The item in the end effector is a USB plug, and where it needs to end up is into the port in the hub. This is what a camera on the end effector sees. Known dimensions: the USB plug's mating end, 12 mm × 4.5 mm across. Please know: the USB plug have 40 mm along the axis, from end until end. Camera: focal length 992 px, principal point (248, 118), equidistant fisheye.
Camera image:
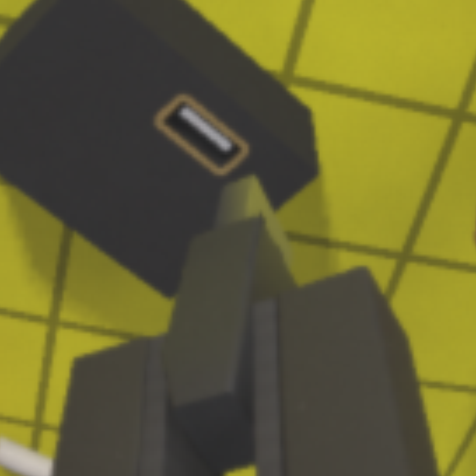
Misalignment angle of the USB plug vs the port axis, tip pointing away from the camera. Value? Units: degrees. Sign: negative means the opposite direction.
+3.9
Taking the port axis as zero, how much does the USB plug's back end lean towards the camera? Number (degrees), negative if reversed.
+3.9
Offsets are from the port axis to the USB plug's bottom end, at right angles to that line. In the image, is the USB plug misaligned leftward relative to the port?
No
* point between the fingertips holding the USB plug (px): (238, 352)
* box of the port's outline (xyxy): [160, 99, 243, 170]
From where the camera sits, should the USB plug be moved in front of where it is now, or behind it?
behind
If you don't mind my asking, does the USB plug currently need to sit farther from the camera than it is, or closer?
farther
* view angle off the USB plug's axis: 31.3 degrees
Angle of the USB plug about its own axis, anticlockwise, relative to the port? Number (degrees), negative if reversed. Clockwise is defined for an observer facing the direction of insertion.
-20.5
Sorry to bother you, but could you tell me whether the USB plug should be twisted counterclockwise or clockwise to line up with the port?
Counterclockwise
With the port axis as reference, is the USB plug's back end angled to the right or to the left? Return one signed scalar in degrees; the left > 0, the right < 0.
+6.0
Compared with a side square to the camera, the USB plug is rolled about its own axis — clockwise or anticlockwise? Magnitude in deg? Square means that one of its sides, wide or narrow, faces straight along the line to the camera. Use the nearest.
32.5 degrees anticlockwise
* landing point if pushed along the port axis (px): (254, 112)
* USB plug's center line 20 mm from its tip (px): (243, 312)
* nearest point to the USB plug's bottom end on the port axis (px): (196, 244)
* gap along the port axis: 27.7 mm
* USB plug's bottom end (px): (258, 218)
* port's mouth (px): (202, 135)
